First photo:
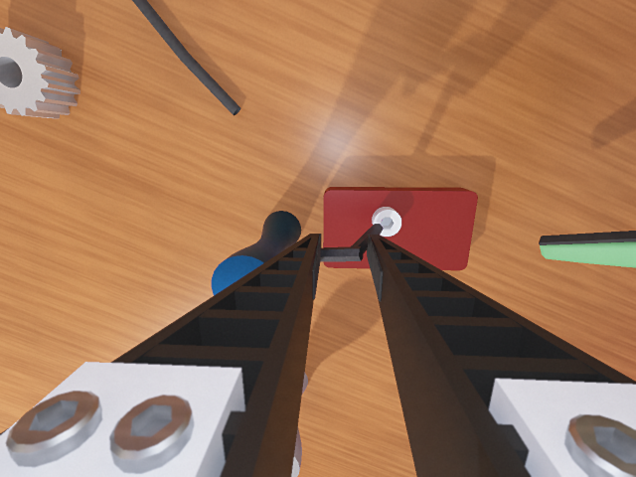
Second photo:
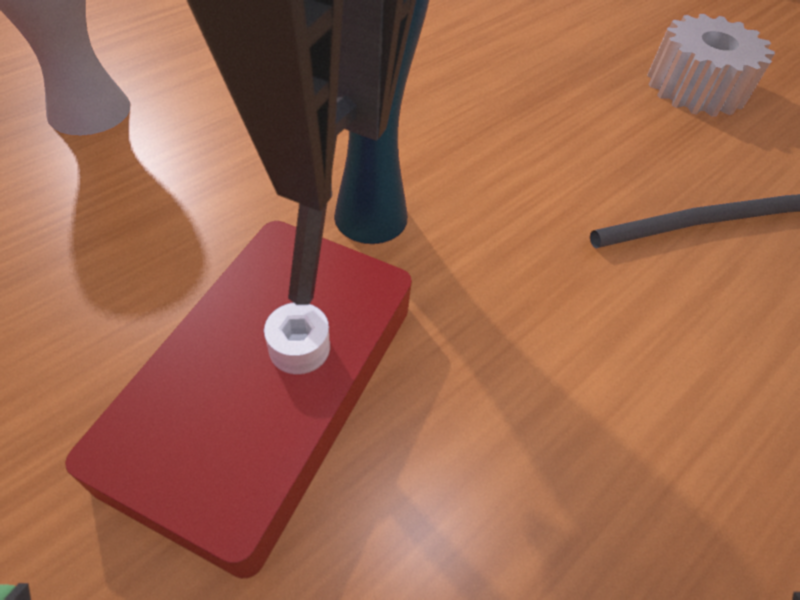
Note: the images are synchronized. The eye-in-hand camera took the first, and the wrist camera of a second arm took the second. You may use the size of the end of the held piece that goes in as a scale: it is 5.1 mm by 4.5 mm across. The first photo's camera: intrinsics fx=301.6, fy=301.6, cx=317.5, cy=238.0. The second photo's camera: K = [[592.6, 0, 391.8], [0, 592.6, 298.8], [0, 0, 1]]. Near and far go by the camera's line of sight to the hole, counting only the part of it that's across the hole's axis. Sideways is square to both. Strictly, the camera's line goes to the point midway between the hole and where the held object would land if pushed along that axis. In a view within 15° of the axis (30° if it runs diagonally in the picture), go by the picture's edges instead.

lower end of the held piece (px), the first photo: x=377, y=228
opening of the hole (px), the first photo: x=387, y=223
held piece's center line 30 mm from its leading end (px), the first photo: x=358, y=249
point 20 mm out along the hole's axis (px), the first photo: x=395, y=236
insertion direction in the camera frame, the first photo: [0.06, -0.30, 0.95]
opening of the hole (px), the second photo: x=296, y=328
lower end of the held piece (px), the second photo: x=300, y=299
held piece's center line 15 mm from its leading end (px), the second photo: x=309, y=233
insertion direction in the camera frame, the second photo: [-0.05, 0.60, 0.80]
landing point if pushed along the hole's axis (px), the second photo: x=301, y=308
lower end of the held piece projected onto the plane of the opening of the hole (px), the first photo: x=376, y=226
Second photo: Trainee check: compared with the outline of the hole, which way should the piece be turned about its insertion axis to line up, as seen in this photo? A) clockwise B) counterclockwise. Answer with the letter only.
A
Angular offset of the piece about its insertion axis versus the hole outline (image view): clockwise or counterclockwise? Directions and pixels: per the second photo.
counterclockwise
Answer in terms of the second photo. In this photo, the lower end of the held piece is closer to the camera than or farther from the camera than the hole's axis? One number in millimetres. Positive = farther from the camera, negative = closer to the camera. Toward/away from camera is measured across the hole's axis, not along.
4.7
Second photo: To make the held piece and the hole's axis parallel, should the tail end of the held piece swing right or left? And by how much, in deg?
left, 11.8°
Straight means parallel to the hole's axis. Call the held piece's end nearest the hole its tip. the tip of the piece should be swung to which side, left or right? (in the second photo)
right
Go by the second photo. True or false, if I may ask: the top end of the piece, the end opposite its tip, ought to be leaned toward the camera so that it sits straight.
True
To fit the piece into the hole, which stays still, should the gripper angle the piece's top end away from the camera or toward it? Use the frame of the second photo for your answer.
Angle the top end 16.8 degrees toward the camera.
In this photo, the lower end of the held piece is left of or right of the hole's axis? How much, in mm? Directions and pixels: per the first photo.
left, 4.8 mm
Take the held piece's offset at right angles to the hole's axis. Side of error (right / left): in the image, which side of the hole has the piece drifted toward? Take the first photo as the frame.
Left
